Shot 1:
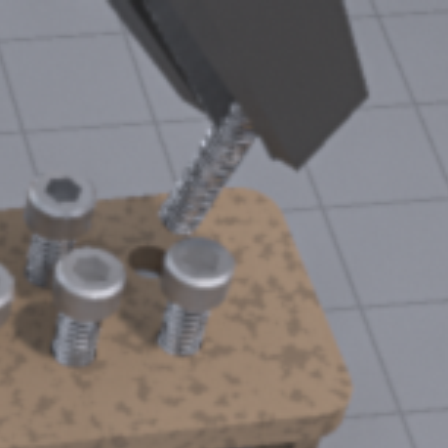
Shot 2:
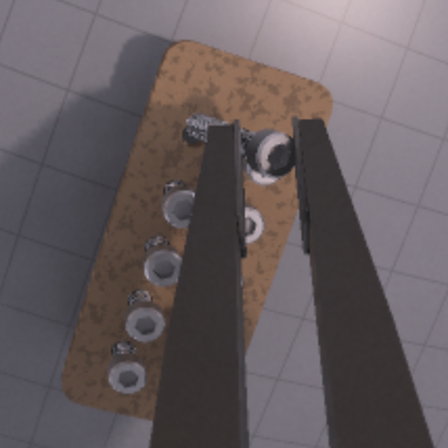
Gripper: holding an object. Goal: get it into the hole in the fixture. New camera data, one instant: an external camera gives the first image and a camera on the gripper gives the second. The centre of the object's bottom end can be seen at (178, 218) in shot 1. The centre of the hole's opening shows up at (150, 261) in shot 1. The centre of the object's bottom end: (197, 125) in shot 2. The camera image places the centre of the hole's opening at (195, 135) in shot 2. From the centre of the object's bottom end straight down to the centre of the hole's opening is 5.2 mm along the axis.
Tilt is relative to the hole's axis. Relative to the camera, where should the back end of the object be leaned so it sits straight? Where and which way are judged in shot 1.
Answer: Away from the camera
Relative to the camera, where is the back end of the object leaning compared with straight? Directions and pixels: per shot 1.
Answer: Toward the camera
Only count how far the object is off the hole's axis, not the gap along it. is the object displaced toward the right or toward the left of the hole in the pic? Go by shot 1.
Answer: toward the right
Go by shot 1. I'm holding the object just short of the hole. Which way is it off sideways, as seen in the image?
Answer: Right.
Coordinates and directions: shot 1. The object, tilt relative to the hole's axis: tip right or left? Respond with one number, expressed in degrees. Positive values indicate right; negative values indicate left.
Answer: -12
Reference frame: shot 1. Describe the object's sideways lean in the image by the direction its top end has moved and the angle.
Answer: Right, 12°
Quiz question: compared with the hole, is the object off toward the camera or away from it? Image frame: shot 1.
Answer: Away from it
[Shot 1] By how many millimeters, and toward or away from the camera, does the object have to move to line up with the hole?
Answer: 2.4 mm toward the camera.
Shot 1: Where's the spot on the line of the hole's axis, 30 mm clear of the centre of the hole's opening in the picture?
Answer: (201, 58)
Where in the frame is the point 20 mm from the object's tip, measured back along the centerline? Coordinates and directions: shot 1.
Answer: (243, 117)
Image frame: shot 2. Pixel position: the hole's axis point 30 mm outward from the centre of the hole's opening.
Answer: (220, 171)
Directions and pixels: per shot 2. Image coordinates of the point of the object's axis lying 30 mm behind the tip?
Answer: (272, 153)
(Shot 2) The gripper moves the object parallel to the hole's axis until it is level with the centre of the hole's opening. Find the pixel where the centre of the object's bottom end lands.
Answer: (193, 120)
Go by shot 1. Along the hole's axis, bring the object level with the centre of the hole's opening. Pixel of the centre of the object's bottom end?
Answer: (170, 251)
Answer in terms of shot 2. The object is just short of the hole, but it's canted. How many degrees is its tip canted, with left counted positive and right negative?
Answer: +16°
